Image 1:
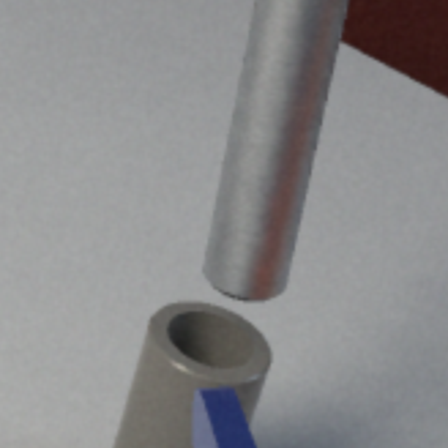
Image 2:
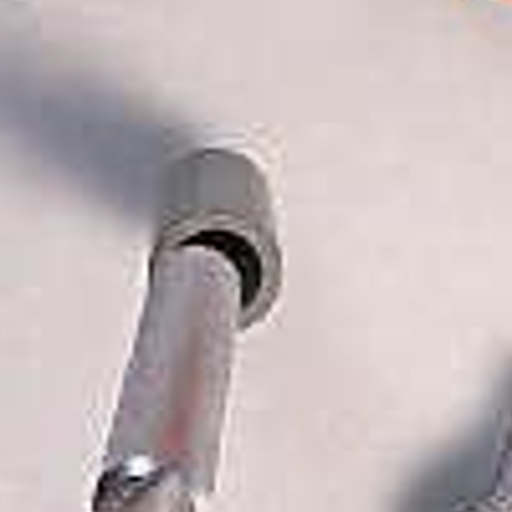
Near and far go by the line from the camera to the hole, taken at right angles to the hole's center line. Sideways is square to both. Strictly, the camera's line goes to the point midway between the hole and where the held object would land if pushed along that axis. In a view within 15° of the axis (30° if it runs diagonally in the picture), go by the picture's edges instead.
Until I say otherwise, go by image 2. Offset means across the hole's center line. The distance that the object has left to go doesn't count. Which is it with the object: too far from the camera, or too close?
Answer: Too close to the camera, 1.6 mm.

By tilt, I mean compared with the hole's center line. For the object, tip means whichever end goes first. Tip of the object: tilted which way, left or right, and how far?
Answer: 5° to the right

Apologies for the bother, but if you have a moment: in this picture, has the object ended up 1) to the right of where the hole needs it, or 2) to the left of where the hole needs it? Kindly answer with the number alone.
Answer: 2

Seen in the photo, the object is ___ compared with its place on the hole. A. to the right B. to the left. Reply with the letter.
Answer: B

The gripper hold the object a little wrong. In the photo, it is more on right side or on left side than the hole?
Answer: Left side

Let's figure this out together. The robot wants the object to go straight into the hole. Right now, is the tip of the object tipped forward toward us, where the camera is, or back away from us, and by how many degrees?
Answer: Forward toward us, 6 degrees.

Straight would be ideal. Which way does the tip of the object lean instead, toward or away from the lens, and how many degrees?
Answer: Toward the lens, 6°
